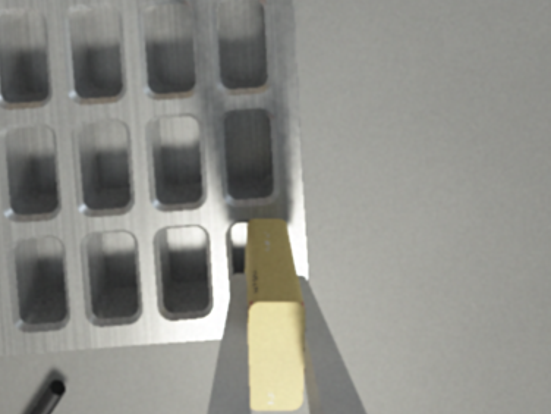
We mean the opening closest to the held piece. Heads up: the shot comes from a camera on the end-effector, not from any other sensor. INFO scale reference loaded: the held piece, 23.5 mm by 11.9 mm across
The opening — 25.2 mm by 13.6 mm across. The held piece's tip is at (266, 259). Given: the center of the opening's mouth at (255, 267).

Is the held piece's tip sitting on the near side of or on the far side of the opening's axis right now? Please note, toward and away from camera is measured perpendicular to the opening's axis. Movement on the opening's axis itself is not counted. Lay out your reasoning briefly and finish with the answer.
Tip at (266, 259), opening at (255, 267)
Gap along the axis ≈ 0.5 mm
Pushed straight in, it lands at (266, 258)
Its miss has a component of 8.6 px to the near side
Scale that way ≈ 3.38 px/mm
Offset = 8.6 / 3.38 = 2.5 mm
=> near side

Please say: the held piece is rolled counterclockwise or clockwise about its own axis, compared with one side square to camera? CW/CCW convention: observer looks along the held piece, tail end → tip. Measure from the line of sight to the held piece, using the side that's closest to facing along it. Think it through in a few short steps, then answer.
Across its tip, its midline runs from (245, 258) to (286, 259)
Square to the camera, that would run from (245, 261) to (286, 256)
So it's rolled about 7° clockwise
=> clockwise

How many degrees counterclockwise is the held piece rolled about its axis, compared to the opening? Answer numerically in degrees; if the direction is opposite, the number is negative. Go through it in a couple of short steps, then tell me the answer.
Across its tip, its midline runs from (245, 258) to (286, 259)
Matched to the opening, that would run from (245, 260) to (286, 257)
So it's rolled about 5° clockwise
=> -5

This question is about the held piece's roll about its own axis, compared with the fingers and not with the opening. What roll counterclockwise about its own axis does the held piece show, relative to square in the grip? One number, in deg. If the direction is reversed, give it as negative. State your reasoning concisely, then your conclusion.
Across its tip, its midline runs from (245, 258) to (286, 259)
Square in the fingers, that would run from (245, 258) to (286, 259)
So it's rolled about 0°
=> 0

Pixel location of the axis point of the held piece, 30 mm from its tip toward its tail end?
(273, 330)

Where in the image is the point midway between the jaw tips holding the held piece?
(268, 280)

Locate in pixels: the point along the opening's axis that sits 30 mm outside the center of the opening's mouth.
(259, 341)

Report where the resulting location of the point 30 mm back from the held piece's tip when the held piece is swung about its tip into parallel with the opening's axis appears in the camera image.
(273, 330)
